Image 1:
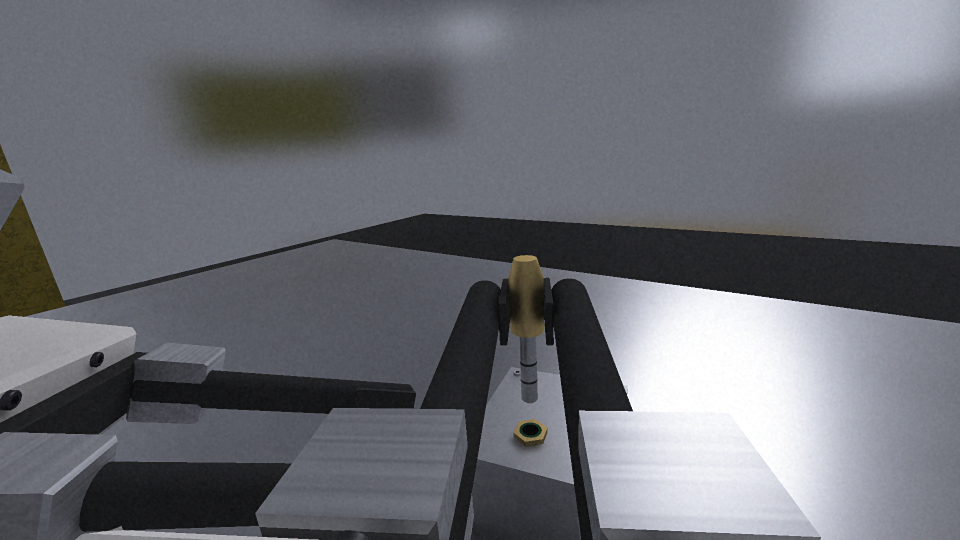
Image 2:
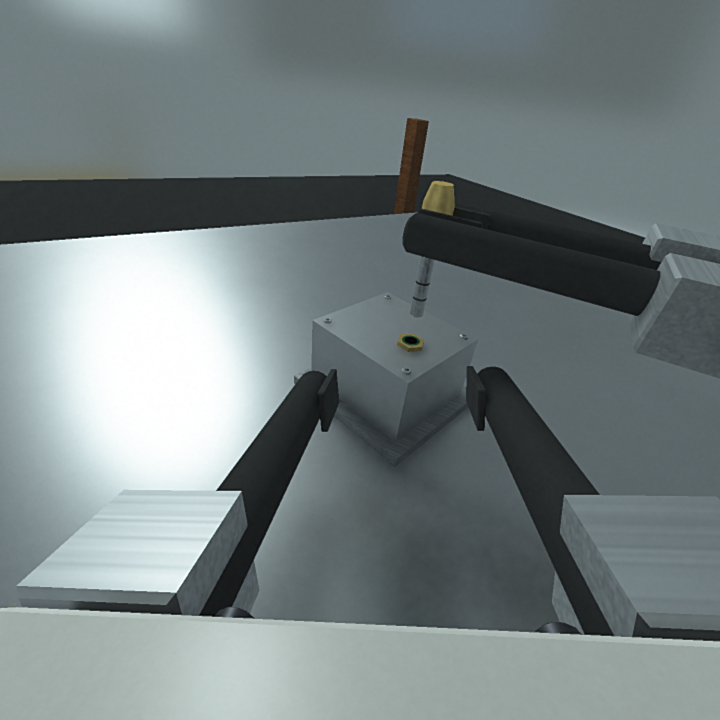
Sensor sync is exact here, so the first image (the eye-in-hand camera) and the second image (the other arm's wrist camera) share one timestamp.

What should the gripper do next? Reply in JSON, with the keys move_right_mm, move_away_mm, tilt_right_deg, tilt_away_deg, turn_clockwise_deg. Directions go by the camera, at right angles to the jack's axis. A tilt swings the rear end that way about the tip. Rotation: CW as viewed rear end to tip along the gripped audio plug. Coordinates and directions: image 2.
{"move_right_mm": -0.1, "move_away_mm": -0.1, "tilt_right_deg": 0, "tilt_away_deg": 0, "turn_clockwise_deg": 0}
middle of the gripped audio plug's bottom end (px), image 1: (529, 400)
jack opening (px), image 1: (530, 429)
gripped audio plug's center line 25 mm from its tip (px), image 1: (527, 342)
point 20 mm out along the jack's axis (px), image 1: (529, 386)
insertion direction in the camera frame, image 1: [0.06, 0.95, 0.30]
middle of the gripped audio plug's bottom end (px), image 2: (416, 315)
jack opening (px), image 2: (411, 340)
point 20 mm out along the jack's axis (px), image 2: (418, 303)
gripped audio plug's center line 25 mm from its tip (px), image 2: (426, 264)
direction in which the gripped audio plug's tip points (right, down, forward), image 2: [-0.10, 0.81, 0.58]
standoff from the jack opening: 14 mm
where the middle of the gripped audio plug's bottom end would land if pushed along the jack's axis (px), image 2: (411, 340)
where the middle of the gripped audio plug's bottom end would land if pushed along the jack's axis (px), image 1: (530, 429)
